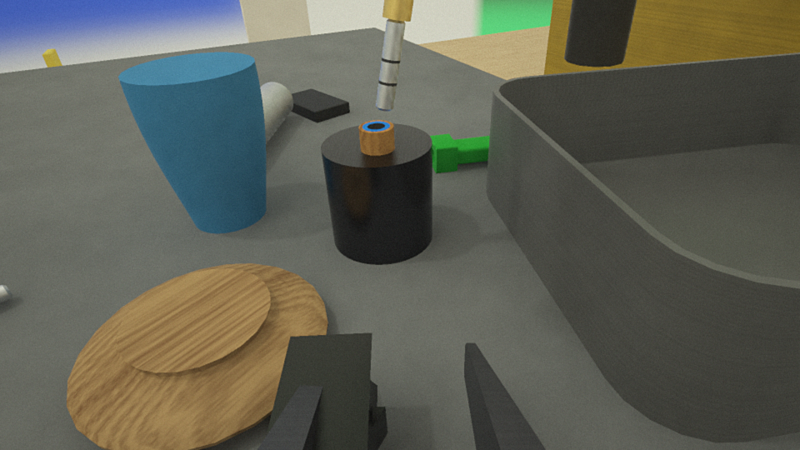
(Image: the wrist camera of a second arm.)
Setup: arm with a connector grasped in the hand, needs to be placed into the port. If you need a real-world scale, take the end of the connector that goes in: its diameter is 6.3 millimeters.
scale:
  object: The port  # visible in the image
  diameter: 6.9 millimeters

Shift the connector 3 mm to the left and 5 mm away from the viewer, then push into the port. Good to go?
No. Swing the connector's upper end 11° to the left and 3° toward the viewer, pivoting on its tip. Then make that move, and guide it straight in.
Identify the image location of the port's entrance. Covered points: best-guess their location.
(376, 126)
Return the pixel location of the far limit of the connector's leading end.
(384, 107)
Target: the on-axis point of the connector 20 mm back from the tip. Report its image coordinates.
(392, 50)
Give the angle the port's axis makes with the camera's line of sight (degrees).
69
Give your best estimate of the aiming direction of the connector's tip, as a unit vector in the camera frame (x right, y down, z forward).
[-0.15, 0.87, 0.47]
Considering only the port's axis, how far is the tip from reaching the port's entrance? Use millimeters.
8 mm
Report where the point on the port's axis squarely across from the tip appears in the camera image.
(374, 105)
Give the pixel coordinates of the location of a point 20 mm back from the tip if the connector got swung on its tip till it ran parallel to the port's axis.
(380, 51)
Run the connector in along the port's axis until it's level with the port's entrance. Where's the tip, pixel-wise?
(385, 130)
